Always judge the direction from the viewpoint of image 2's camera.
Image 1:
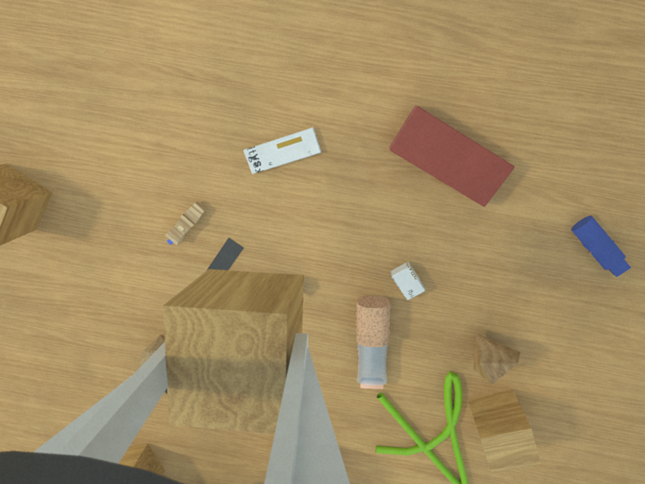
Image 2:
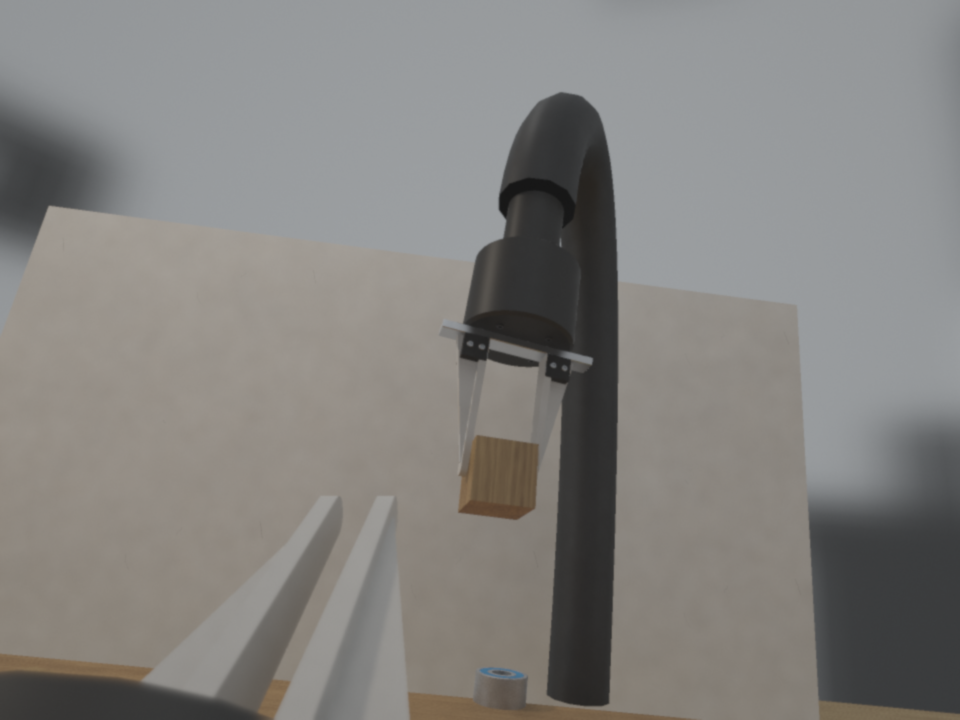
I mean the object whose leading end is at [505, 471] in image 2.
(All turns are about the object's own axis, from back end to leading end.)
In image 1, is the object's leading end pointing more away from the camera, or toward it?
Away

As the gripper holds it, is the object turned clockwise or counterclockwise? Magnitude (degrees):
Counterclockwise, 4°

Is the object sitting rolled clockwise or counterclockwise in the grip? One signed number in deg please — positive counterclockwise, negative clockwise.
4

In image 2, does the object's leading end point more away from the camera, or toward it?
Toward
